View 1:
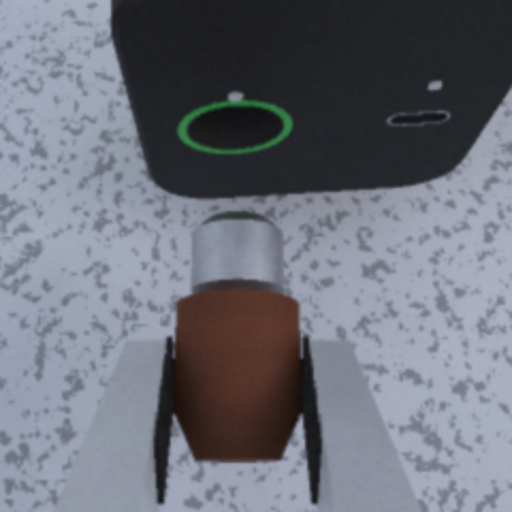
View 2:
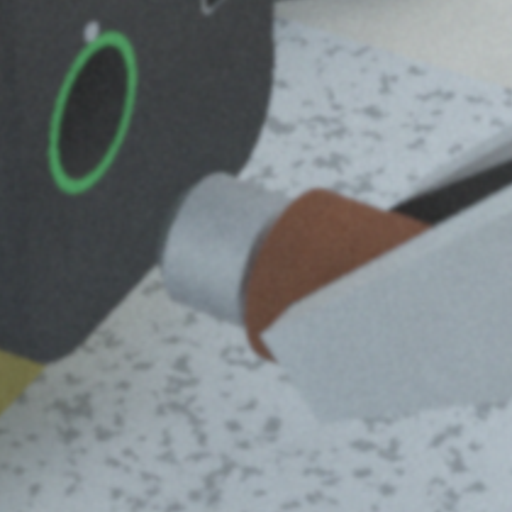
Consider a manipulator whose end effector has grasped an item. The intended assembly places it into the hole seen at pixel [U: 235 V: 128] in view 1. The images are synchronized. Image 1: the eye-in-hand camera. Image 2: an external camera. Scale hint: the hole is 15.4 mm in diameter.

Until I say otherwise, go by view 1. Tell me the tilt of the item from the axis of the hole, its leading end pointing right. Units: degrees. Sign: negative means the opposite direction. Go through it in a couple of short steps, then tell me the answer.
Leading end at (237, 222)
30 mm back along its center line: (237, 410)
If it were straight, that would be at (250, 410)
The difference has a component of 13.0 px left
At about 6.68 px/mm, that's 13.0 / 6.68 = 1.9 mm
Its back end leans asin(1.9 / 30) = 4° that way, so its leading end points right
So: +4
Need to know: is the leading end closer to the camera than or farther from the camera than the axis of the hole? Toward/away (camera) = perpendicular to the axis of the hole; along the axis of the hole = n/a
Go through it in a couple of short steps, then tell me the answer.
View 1: leading end at (237, 222), hole at (235, 128)
View 2: leading end at (183, 232), hole at (93, 112)
Let g be the gap along the axis, d the offset away from view 1's camera, and s the offset to the right in view 1
s ≈ -0.6 mm
In view 1 it looks 15.4 mm out along the axis: 0.89 g + 0.46 d = 15.4
In view 2 it looks 9.5 mm across the axis (down is positive): 0.76 d - 0.65 s = 9.5
Solving: g = 11.1 mm, d = 12.0 mm
So: farther
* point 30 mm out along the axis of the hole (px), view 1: (248, 318)
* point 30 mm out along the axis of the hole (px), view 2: (339, 188)
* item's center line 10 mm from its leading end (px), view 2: (261, 261)
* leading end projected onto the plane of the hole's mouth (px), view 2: (95, 203)
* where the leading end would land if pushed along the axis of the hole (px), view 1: (233, 161)
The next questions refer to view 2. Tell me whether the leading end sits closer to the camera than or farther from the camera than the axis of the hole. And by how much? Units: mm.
7.5 mm farther
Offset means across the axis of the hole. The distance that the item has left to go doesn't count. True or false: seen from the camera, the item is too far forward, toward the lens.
False
